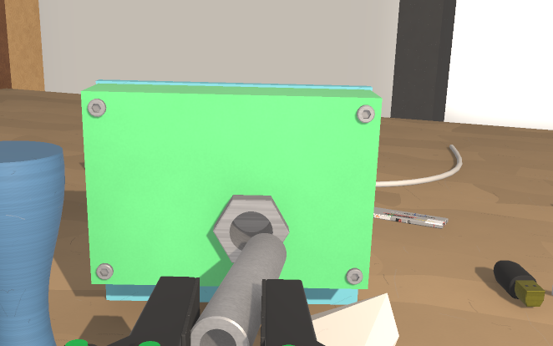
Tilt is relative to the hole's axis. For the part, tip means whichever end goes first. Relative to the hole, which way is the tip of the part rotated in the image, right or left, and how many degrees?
Right, 9 degrees
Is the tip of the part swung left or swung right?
It's swung right.
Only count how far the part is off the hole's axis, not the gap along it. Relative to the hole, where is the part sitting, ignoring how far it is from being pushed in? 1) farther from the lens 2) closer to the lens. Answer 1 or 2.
1
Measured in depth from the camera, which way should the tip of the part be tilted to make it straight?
Toward the camera
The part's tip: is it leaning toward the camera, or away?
away
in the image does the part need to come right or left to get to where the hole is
left
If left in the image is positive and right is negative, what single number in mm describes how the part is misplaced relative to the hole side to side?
-5.0 mm
